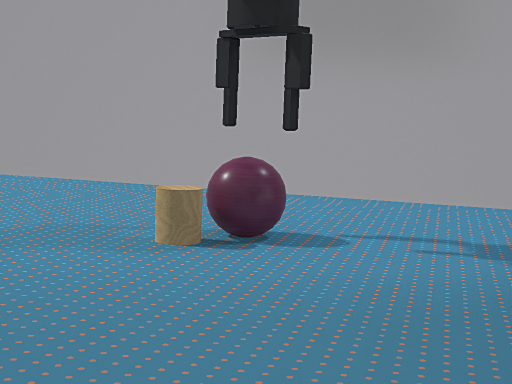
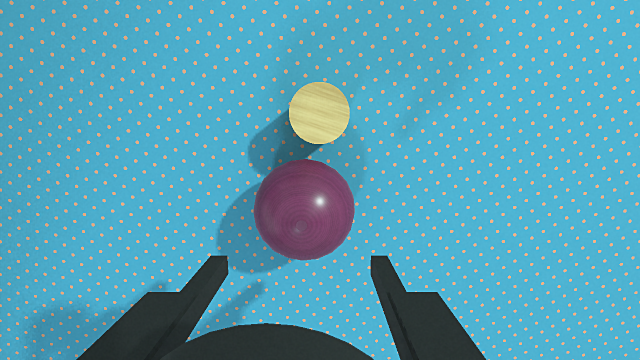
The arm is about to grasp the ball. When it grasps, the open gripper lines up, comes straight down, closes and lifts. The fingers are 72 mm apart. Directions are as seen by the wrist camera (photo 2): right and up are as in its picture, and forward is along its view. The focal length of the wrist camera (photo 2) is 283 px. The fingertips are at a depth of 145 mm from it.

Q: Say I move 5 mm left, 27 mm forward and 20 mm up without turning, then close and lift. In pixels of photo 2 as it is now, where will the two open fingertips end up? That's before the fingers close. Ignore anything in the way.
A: (235, 217) and (354, 217)

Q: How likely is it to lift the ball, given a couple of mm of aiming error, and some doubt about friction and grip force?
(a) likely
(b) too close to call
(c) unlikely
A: c
